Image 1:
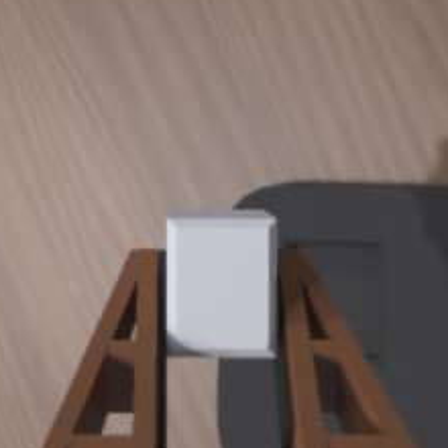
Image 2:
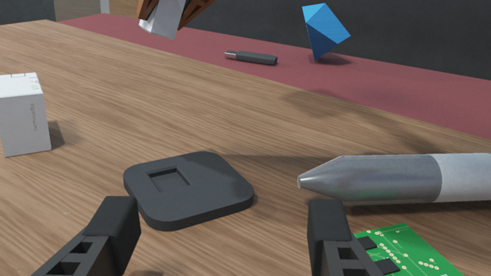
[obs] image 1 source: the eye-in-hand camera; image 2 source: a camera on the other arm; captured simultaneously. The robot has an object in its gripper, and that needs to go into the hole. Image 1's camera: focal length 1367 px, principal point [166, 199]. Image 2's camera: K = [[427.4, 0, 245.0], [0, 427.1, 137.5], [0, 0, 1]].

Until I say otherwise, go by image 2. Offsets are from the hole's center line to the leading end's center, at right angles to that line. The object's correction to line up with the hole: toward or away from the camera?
Toward
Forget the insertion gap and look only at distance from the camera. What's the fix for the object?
Move it toward the camera.
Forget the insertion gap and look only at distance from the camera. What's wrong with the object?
Too far from the camera.
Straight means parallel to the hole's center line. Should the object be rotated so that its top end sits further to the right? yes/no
no
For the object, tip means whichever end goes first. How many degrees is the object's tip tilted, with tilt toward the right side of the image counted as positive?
-17°
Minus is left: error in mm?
-4.7 mm
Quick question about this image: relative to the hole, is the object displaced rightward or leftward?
It's displaced leftward.
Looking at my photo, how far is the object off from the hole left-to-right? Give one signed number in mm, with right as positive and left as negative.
-4.7 mm
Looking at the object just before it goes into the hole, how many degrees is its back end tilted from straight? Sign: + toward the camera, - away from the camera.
-7°
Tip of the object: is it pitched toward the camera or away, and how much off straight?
Toward, 7°
